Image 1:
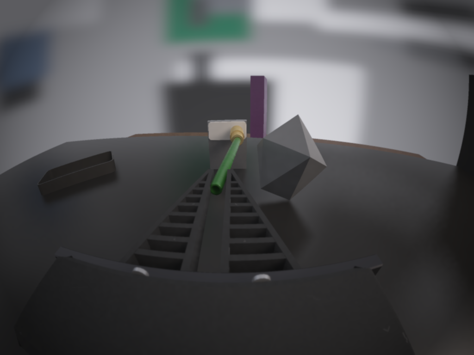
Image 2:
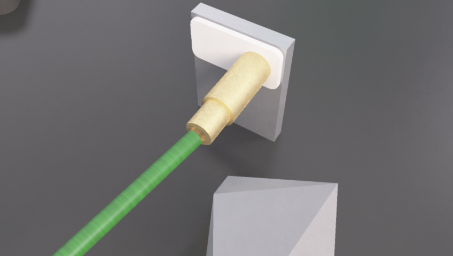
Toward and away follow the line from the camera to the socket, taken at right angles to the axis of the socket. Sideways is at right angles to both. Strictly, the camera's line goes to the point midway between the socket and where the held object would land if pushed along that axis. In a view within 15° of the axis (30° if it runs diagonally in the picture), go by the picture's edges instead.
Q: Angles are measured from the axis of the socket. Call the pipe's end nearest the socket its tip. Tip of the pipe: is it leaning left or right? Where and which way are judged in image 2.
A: Right.
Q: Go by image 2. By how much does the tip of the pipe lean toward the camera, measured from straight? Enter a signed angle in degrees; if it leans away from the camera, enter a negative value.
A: 4°
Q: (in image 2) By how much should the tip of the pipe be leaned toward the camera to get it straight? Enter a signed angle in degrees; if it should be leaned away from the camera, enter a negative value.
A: -4°
